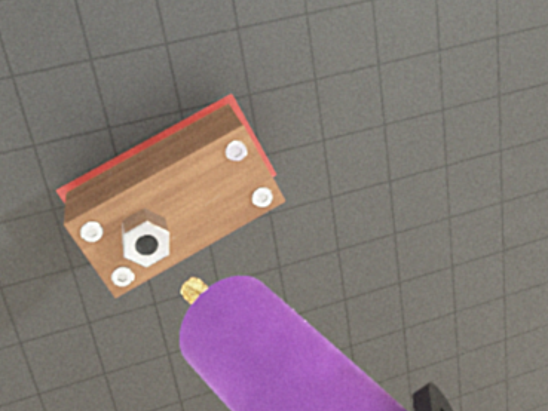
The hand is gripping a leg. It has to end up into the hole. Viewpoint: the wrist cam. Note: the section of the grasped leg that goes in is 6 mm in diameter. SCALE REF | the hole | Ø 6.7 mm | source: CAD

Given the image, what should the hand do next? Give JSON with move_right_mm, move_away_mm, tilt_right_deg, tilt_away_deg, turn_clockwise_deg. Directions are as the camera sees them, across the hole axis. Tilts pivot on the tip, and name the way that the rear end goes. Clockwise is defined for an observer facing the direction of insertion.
{"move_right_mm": -9.1, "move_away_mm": -6.2, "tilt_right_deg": -19, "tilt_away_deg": -7, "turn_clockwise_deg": 0}
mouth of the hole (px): (146, 245)
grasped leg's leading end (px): (191, 287)
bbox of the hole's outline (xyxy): [134, 234, 158, 256]
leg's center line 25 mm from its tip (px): (238, 334)
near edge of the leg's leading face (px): (189, 278)
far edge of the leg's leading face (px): (192, 296)
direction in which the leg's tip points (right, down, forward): [-0.58, -0.32, 0.75]
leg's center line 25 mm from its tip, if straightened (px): (204, 336)
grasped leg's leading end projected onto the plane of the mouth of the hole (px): (183, 257)
